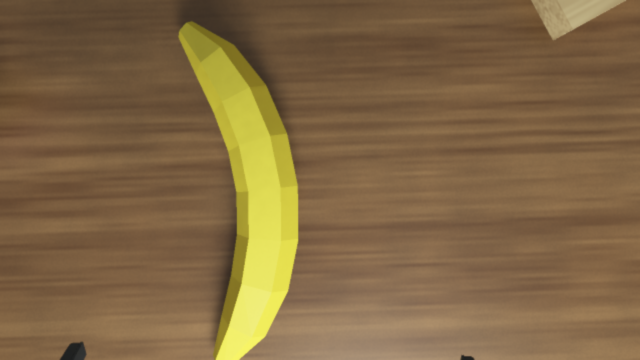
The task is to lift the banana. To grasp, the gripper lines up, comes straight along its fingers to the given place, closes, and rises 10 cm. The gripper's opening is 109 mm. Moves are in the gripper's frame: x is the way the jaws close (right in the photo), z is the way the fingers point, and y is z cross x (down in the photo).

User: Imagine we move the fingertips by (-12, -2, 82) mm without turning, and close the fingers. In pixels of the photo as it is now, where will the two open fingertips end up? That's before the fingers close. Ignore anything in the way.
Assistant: (135, 190) and (388, 200)

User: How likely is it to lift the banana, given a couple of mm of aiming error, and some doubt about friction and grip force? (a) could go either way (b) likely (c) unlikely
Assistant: a

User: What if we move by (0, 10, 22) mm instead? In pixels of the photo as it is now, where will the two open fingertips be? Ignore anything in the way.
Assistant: (118, 316) and (438, 328)

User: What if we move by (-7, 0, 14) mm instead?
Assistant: (81, 311) and (427, 324)

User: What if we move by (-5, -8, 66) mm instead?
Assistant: (138, 200) and (411, 211)
